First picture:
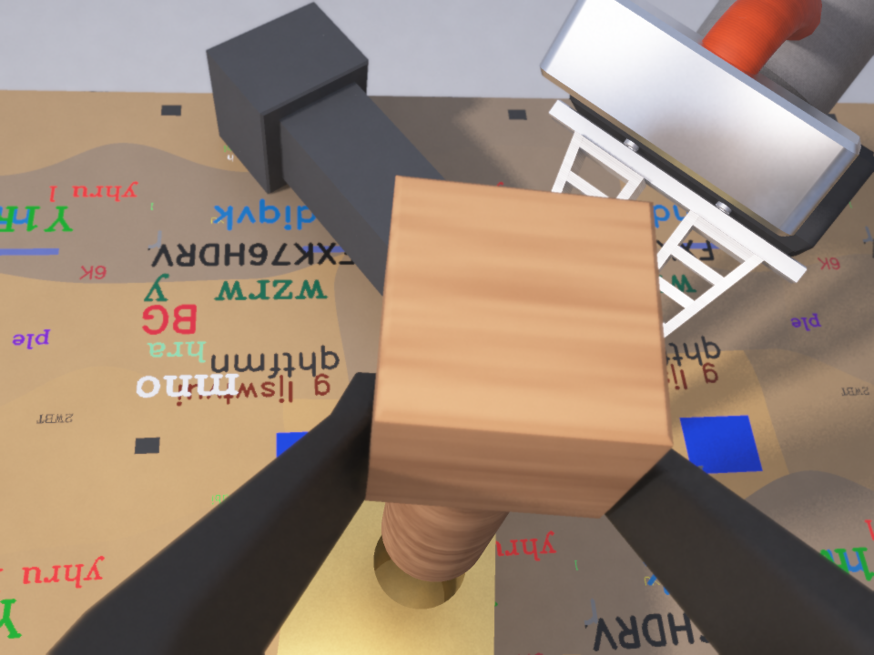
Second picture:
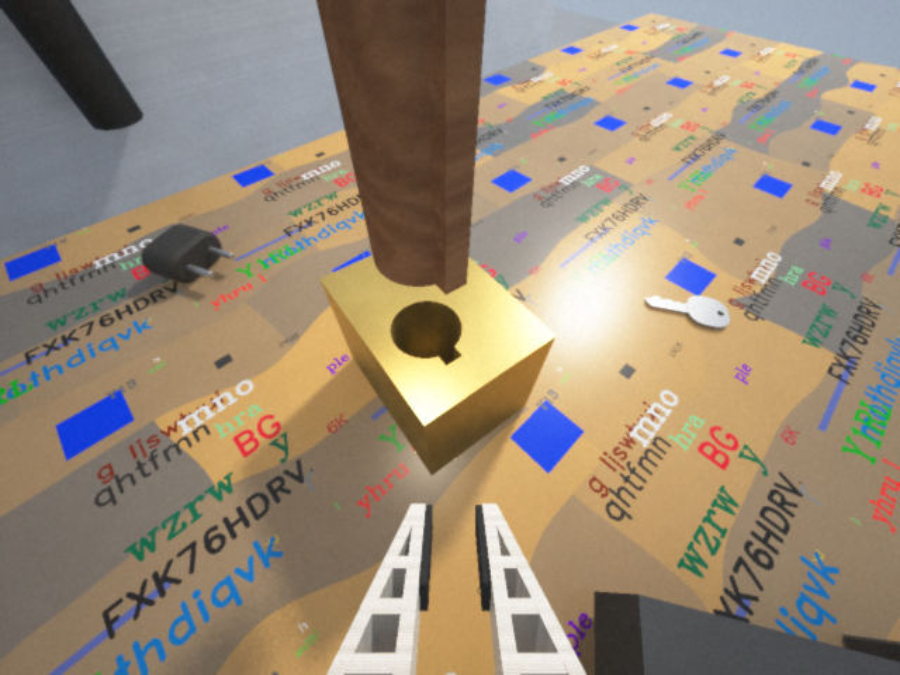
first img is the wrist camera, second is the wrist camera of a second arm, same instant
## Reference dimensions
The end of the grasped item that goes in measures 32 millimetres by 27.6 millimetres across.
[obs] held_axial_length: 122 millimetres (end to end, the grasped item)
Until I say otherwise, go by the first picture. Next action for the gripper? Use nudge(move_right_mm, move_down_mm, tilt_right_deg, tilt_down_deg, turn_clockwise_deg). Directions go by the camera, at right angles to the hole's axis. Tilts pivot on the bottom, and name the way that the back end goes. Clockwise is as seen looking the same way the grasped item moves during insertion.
nudge(-0.1, 0.0, 0, 0, 0)
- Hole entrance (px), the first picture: (420, 560)
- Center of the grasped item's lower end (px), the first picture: (434, 527)
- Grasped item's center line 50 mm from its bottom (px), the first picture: (459, 465)
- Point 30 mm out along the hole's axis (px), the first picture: (431, 535)
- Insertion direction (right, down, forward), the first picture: [-0.11, 0.46, 0.88]
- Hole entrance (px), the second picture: (426, 328)
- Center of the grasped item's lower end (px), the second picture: (420, 253)
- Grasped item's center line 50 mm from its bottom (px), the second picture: (403, 39)
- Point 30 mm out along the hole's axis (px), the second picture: (421, 271)
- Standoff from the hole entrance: 37.6 mm
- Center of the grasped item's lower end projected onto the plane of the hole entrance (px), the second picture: (426, 328)
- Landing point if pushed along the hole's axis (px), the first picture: (420, 560)
